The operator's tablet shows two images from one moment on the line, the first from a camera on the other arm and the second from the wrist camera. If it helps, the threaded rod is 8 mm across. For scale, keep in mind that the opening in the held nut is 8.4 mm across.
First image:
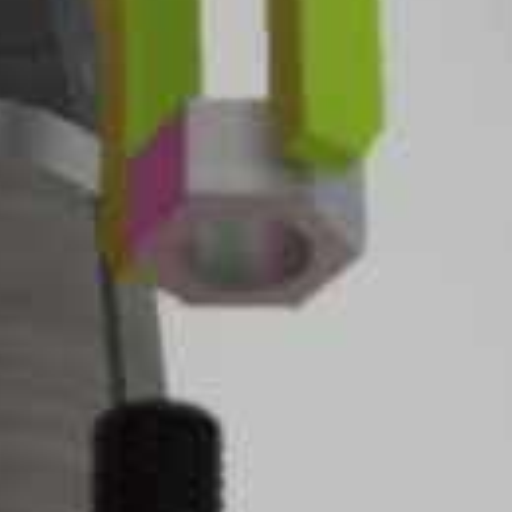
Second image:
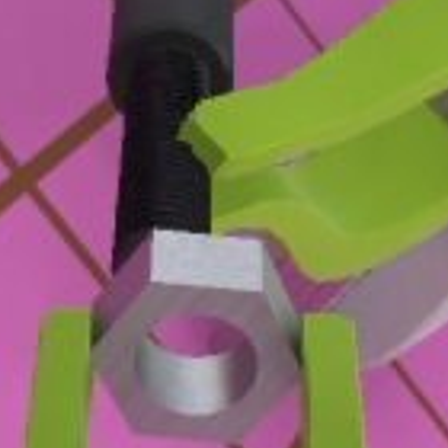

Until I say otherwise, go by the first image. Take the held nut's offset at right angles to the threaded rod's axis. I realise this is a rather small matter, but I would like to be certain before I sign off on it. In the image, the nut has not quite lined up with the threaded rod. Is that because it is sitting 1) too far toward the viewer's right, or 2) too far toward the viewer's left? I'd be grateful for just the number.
1

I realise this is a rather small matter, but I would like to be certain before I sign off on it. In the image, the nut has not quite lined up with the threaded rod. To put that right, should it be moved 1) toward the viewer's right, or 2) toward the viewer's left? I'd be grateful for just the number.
2
